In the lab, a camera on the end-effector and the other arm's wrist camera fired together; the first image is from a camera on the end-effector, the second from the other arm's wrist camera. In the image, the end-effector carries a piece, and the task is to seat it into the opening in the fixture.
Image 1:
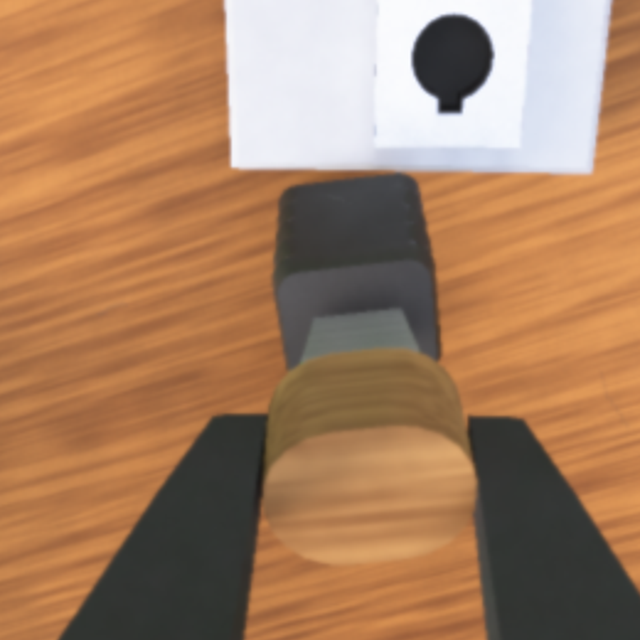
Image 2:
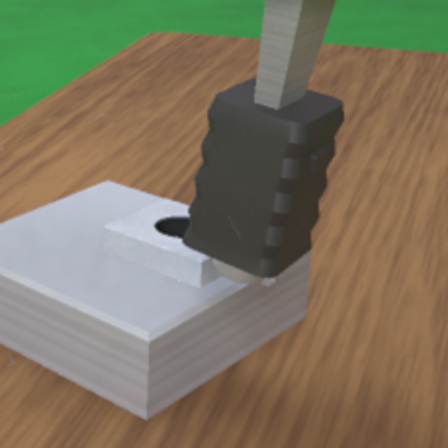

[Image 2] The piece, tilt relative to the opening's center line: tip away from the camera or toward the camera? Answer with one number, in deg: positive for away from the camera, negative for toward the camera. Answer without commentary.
+2
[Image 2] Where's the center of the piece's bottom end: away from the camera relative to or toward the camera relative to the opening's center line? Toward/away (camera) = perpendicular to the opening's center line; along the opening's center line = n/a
toward
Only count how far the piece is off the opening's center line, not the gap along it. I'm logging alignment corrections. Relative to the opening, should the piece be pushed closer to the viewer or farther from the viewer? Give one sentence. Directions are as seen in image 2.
It should be pushed farther from the viewer.
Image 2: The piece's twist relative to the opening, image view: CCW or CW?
CCW
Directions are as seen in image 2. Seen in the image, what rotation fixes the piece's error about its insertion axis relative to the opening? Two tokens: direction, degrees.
clockwise 7
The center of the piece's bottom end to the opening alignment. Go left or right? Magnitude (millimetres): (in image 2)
left, 13.8 mm
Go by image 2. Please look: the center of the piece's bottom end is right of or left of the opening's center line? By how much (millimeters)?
right, 13.8 mm
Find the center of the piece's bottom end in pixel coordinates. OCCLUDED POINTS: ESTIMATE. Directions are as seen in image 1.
[352, 224]
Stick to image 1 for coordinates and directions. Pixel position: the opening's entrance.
[452, 58]
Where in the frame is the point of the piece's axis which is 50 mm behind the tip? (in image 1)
[361, 358]
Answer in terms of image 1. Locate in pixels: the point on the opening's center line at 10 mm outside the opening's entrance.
[456, 65]
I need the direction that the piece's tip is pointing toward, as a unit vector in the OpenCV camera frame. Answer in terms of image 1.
[-0.03, -0.58, 0.81]
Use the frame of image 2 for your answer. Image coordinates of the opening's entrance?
[182, 227]
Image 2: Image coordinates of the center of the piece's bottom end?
[241, 271]
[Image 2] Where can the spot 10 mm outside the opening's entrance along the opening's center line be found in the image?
[184, 190]
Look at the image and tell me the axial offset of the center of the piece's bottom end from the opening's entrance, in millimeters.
2.9 mm
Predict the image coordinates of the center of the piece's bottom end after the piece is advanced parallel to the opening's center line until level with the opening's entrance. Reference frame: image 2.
[240, 283]
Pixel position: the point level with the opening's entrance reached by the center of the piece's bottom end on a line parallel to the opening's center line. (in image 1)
[353, 220]
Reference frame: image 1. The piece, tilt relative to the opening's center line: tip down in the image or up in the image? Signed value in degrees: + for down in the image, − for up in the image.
-7
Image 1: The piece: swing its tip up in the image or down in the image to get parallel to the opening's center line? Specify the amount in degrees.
down, 7 degrees
